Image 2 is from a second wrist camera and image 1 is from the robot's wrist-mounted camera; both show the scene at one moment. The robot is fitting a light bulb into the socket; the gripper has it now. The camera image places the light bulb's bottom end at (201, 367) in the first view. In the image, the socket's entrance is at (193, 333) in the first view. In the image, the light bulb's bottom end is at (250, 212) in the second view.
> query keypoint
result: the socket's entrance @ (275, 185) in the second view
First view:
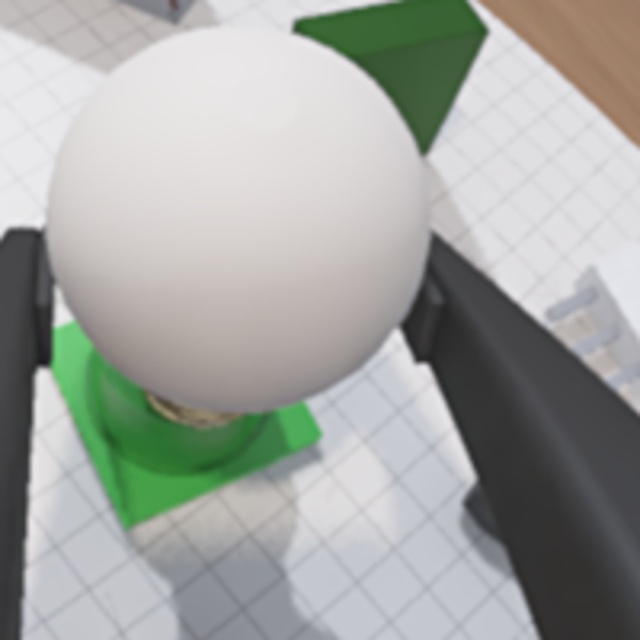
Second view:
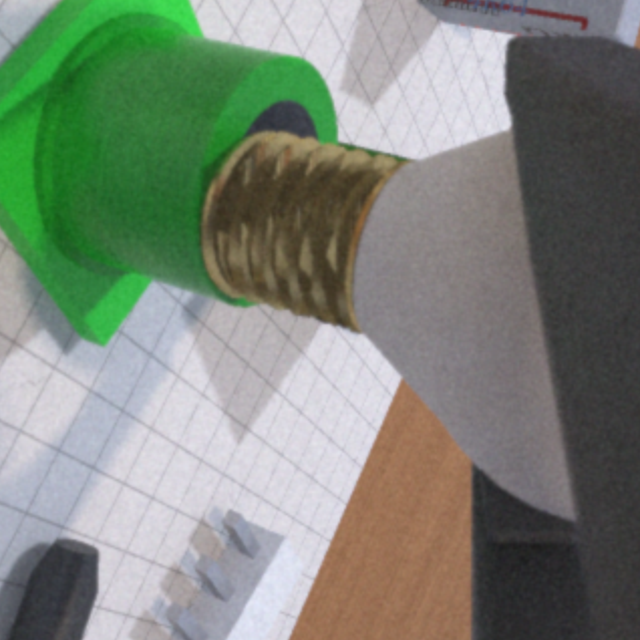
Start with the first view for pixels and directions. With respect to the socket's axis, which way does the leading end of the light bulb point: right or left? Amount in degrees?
right, 1 degree
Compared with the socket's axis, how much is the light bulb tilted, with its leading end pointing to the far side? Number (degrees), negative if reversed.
+2
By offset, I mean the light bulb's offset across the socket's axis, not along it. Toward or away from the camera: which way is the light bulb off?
Toward the camera
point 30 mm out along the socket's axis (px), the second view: (449, 231)
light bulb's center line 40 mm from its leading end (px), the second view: (493, 277)
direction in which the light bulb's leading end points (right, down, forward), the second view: [-0.86, -0.25, 0.44]
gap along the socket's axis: 0.6 mm
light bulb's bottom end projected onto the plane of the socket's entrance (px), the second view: (247, 211)
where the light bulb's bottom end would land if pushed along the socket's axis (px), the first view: (201, 368)
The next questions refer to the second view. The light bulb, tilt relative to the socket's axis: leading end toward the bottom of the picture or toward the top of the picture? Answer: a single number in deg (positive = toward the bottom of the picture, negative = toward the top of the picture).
+1
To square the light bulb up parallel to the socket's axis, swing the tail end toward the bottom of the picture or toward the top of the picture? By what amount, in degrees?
down, 1 degree
